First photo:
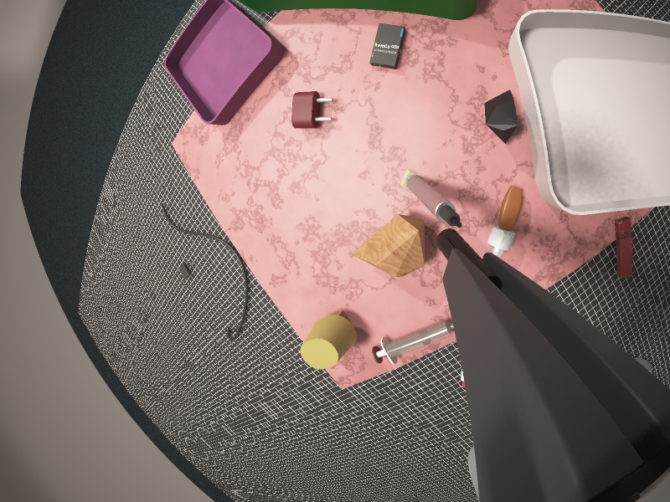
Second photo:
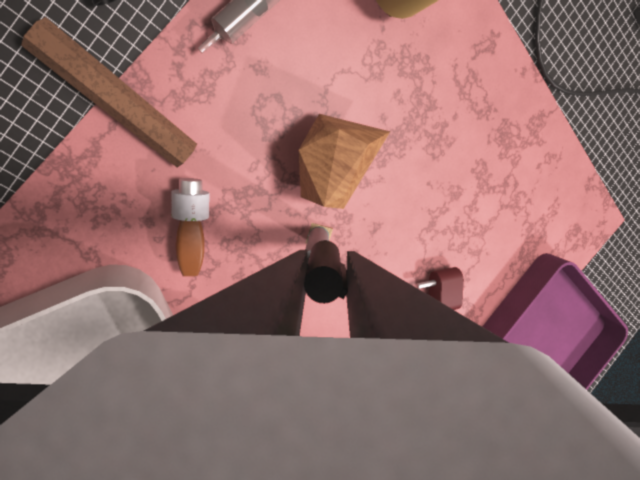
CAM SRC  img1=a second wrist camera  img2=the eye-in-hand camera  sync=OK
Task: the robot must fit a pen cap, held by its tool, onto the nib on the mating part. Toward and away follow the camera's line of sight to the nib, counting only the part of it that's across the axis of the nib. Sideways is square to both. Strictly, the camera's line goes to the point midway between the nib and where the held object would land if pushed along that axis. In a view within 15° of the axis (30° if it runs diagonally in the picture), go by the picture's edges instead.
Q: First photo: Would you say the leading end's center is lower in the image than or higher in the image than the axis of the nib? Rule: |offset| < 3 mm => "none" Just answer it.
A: Lower

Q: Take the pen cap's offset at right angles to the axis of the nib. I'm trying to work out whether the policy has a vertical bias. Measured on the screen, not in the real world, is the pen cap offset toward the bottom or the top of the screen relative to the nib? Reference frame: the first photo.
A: Bottom
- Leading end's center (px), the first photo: (447, 239)
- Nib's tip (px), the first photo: (459, 225)
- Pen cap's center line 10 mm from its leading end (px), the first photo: (453, 247)
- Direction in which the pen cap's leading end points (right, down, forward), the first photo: [-0.02, -0.42, 0.91]
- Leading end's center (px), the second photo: (325, 254)
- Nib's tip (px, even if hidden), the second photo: (313, 273)
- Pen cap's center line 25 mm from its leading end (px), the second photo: (324, 266)
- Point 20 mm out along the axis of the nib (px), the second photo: (312, 284)
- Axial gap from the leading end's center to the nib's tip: 0.01 cm
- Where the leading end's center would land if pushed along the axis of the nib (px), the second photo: (325, 254)
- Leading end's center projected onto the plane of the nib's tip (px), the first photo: (447, 239)
